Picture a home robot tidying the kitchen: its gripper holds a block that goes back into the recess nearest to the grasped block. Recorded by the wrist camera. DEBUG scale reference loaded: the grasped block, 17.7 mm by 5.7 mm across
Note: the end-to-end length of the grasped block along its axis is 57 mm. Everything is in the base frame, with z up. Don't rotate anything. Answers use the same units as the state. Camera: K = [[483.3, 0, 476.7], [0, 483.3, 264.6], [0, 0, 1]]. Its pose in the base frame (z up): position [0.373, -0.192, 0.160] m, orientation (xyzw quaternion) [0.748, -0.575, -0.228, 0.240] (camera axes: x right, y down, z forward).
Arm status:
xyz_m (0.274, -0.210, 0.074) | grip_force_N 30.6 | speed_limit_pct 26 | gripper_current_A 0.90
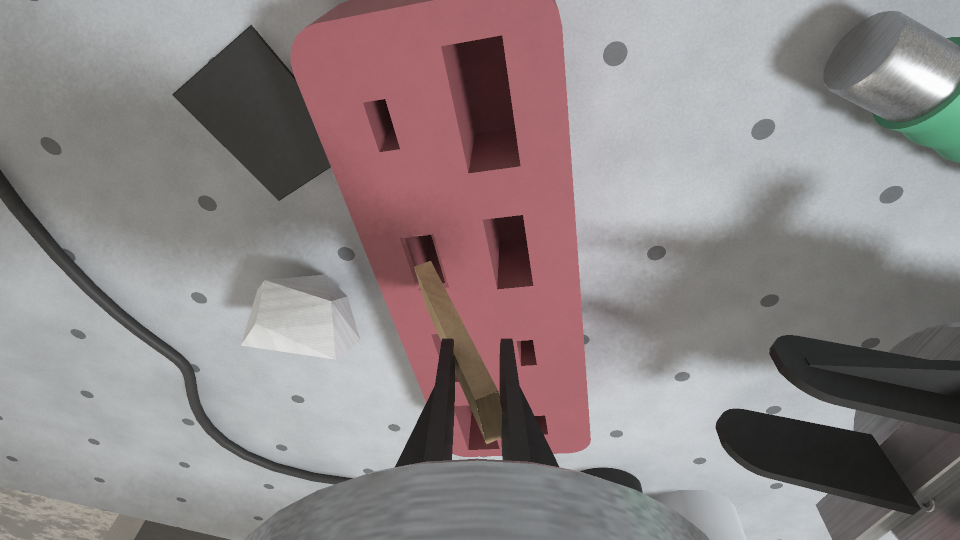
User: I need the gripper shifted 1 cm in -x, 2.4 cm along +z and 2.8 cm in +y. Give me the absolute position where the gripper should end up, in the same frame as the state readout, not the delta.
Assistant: (0.264, -0.182, 0.098)
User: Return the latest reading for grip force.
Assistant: 30.6 N
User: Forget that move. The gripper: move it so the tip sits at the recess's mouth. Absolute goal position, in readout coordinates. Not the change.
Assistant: (0.275, -0.207, 0.064)
